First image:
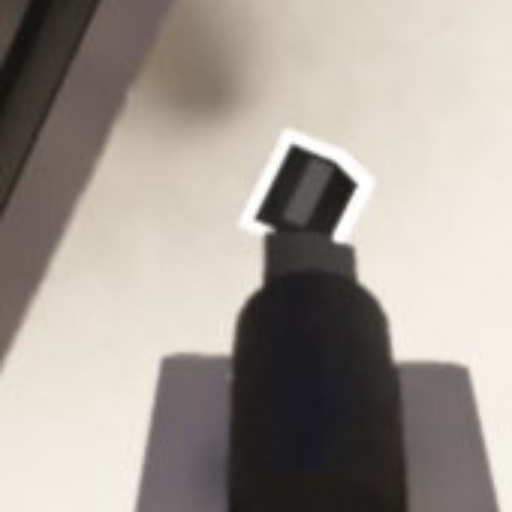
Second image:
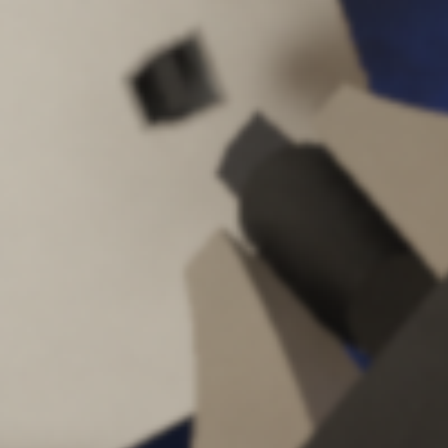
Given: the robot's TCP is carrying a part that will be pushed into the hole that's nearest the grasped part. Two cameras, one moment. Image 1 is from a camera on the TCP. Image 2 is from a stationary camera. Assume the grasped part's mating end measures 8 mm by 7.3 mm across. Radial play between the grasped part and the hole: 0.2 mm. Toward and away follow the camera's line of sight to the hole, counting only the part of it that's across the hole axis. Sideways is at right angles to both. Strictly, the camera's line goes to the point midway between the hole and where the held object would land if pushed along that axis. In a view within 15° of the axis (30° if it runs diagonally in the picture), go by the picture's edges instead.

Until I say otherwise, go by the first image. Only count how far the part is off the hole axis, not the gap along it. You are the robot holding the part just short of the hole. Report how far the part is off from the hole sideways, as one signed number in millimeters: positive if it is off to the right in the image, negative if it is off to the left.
-1.9 mm
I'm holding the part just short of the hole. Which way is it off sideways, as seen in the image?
Left.
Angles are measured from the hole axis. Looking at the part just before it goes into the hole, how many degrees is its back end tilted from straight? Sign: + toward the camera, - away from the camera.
-2°
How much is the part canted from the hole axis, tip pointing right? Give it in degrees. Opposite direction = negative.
6
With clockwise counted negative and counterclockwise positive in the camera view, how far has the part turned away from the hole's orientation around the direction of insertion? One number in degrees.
+24°
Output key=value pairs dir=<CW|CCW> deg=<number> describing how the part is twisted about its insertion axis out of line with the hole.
dir=CCW deg=24
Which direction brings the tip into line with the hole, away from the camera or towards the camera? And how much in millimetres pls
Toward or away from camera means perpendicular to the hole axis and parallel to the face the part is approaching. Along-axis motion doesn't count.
1.9 mm away
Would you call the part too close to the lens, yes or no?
Yes
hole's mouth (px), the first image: [309, 196]
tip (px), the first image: [307, 274]
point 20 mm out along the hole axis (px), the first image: [338, 296]
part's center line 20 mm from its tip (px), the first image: [313, 416]
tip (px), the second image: [258, 160]
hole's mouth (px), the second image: [173, 85]
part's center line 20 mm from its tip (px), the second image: [339, 244]
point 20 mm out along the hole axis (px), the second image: [237, 178]
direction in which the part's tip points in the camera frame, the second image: [-0.45, -0.19, 0.87]
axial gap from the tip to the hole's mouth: 18.7 mm
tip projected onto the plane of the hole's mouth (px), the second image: [197, 75]
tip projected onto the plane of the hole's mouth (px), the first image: [284, 183]
